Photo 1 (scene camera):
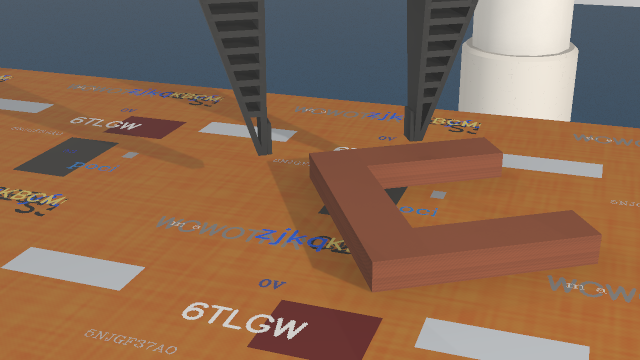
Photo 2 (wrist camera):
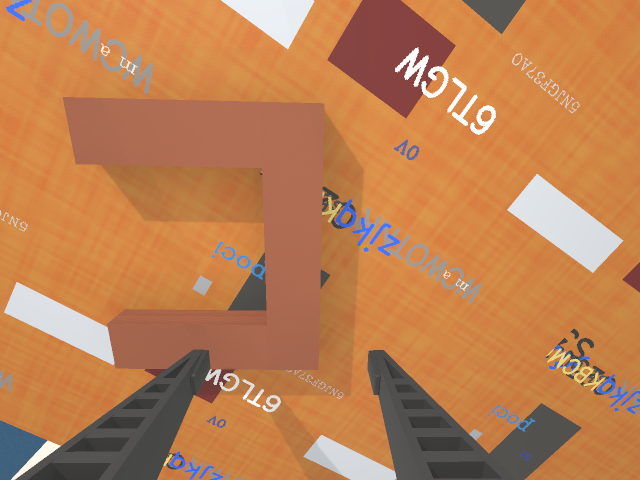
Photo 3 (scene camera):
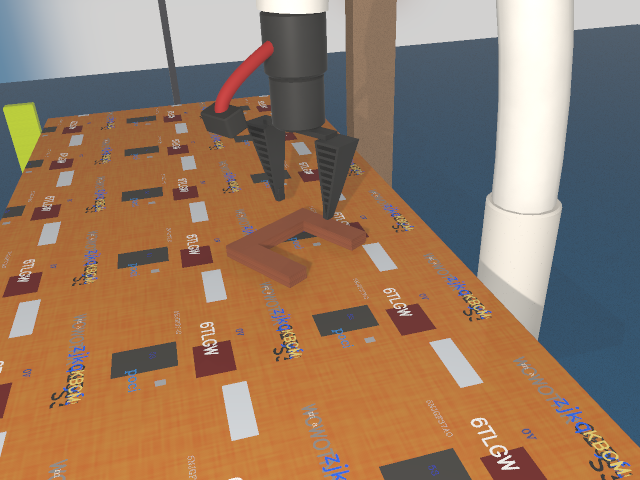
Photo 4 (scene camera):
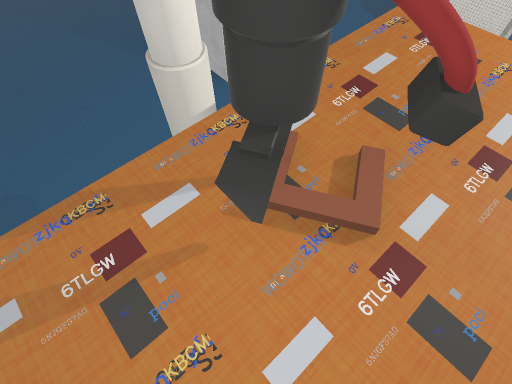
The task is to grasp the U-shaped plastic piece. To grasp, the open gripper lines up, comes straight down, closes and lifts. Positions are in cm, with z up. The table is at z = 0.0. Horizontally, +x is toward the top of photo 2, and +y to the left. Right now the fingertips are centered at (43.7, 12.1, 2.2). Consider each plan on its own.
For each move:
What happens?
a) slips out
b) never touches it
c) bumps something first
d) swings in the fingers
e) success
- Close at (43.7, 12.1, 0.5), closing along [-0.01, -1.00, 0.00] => c
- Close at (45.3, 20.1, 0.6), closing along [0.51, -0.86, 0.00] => a
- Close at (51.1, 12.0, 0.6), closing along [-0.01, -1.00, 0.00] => e
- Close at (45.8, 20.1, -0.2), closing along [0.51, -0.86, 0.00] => c
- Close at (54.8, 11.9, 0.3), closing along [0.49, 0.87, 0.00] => a
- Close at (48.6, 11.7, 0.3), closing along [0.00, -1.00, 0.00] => e
